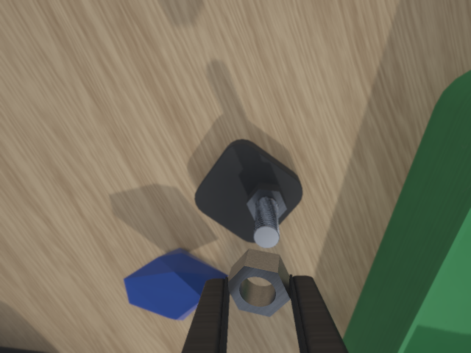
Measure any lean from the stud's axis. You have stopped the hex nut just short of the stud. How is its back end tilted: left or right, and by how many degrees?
Left, 6°

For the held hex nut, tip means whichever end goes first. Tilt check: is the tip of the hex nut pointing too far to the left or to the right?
right

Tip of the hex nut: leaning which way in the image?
Right

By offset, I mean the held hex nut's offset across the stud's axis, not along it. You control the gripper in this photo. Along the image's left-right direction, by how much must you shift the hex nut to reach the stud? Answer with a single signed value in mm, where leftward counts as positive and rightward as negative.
-2.0 mm

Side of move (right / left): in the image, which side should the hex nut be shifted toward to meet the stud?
Right
